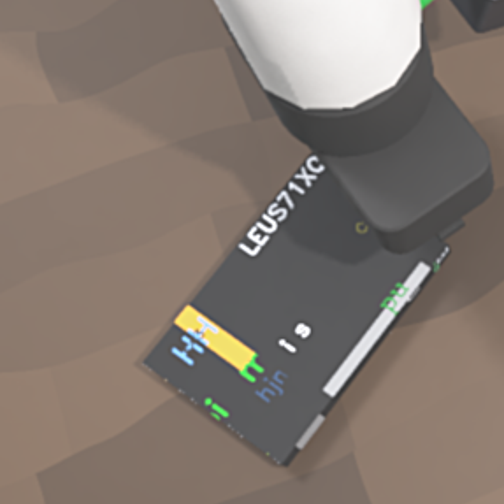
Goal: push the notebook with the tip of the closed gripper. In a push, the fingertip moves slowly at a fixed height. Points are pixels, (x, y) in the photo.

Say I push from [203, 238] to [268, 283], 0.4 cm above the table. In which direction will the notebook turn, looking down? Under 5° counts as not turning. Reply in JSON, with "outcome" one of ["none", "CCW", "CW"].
{"outcome": "none"}
